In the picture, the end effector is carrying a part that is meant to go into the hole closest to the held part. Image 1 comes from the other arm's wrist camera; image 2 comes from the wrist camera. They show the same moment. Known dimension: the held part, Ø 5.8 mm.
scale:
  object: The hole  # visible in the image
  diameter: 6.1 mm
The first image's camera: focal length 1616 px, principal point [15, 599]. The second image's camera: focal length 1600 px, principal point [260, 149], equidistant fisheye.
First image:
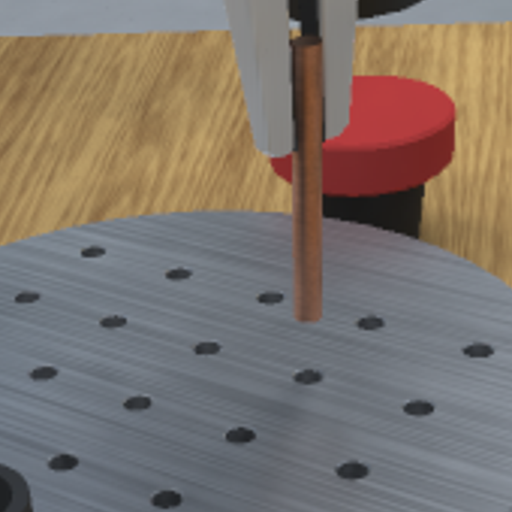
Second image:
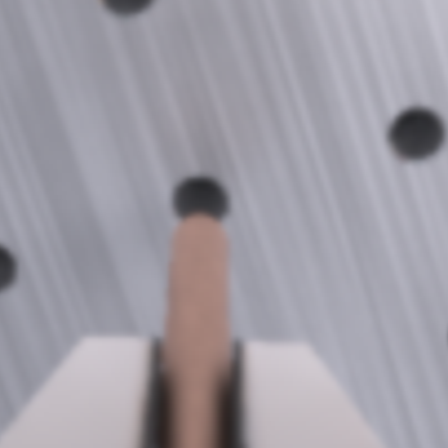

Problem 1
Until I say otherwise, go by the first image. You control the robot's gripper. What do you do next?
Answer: It's lined up and straight, so slide it straight in.
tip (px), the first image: [308, 316]
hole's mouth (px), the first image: [308, 375]
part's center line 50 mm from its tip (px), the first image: [306, 72]
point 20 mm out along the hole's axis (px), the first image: [307, 288]
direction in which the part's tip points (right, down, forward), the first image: [0.12, 0.78, 0.61]
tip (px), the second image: [199, 242]
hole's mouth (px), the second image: [200, 203]
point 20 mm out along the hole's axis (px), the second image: [197, 261]
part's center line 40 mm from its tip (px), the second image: [194, 400]
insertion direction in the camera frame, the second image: [-0.02, -0.26, 0.97]
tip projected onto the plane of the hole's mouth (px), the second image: [201, 203]
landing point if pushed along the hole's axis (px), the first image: [308, 375]
